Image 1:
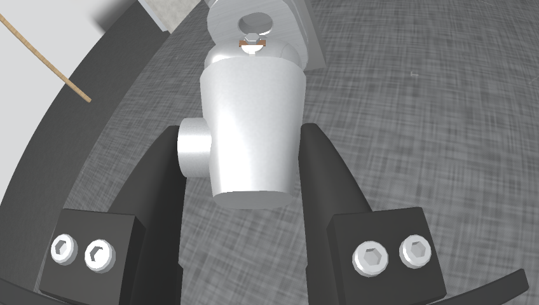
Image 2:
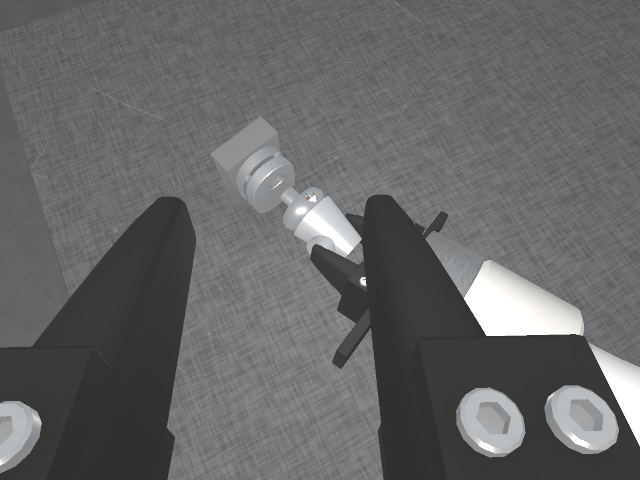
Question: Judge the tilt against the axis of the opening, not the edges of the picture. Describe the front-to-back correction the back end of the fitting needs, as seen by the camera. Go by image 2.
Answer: Leaning toward the camera

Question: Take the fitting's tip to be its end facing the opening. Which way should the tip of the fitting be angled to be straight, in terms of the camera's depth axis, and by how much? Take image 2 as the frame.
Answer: Away from the camera, 8°

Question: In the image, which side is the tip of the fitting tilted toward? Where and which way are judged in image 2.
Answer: Left

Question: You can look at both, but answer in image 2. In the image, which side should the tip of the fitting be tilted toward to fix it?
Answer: Right

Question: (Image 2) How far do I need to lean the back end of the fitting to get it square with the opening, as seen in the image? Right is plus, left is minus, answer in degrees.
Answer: -4°

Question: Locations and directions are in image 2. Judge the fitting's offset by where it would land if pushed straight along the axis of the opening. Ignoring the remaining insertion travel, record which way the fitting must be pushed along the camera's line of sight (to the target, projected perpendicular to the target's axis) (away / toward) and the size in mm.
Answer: Toward, 1.9 mm

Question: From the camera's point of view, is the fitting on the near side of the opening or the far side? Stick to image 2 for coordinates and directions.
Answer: The far side.
